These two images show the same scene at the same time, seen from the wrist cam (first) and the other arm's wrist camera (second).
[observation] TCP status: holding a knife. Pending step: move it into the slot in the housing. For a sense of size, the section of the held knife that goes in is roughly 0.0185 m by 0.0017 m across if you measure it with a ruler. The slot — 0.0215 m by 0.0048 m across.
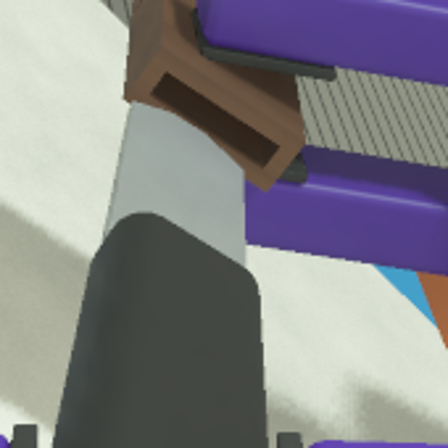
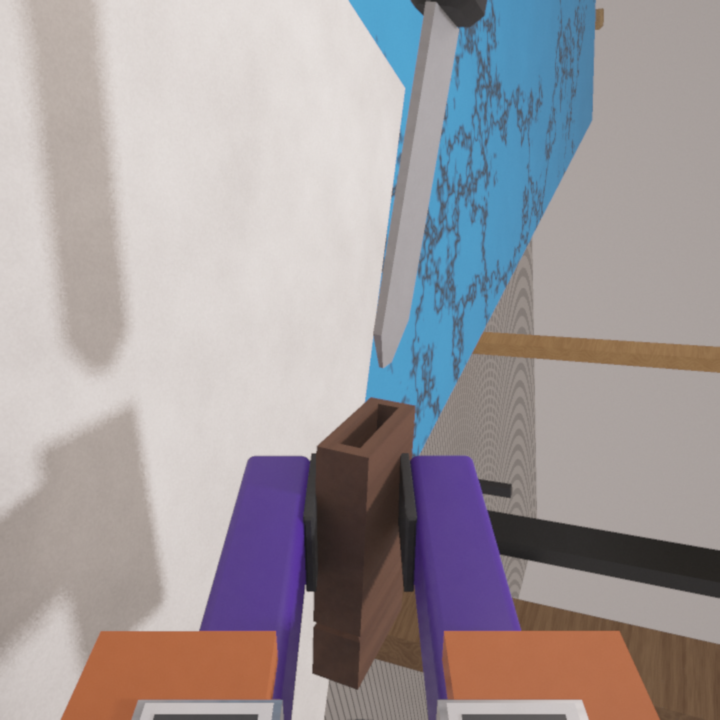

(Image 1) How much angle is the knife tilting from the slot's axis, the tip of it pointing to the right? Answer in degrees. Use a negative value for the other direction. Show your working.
Tip at (186, 125)
50 mm back along its center line: (178, 237)
If it were straight, that would be at (185, 281)
The difference has a component of 6.6 px to the left
At about 8.32 px/mm, that's 6.6 / 8.32 = 0.8 mm
Its tail end leans asin(0.8 / 50) = 1° that way, so its tip points to the right
Answer: +1

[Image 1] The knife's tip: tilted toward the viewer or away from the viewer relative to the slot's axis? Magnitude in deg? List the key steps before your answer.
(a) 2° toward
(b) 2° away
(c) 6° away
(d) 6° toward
If it were straight, the knife would be seen about 22° from end-on
It's seen about 16° from end-on
Its tail end leans 22 - 16 = 6° toward the viewer, so its tip points away from the viewer
Answer: c

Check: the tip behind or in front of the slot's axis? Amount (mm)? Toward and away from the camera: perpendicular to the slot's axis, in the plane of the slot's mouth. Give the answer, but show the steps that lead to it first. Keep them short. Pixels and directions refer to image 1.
Image 1: tip at (186, 125), slot at (215, 121)
Image 2: tip at (385, 364), slot at (369, 424)
Let g be the gap along the axis, d the offset away from image 1's camera, and s the offset to the right in image 1
s ≈ -4.2 mm
In image 1 it looks 0.5 mm out along the axis: 0.38 g + 0.93 d + 0.02 s = 0.5
In image 2 it looks 12.1 mm out along the axis: 0.91 g - 0.11 d - 0.4 s = 12.1
Solving: g = 11.0 mm, d = -3.9 mm
Answer: In front, 3.9 mm
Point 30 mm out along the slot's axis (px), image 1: (217, 202)
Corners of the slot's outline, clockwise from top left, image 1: (166, 71), (280, 146), (262, 169), (148, 95)
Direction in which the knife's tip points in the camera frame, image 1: [0.02, -0.28, 0.96]
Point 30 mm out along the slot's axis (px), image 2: (376, 275)
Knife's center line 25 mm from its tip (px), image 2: (406, 240)
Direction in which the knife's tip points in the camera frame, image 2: [-0.15, 0.95, 0.28]
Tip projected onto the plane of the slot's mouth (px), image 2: (382, 414)
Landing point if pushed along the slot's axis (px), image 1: (187, 98)

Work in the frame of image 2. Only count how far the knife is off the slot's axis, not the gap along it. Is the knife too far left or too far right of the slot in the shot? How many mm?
Right, 2.5 mm

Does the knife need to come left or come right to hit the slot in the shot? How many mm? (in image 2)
Left, 2.5 mm
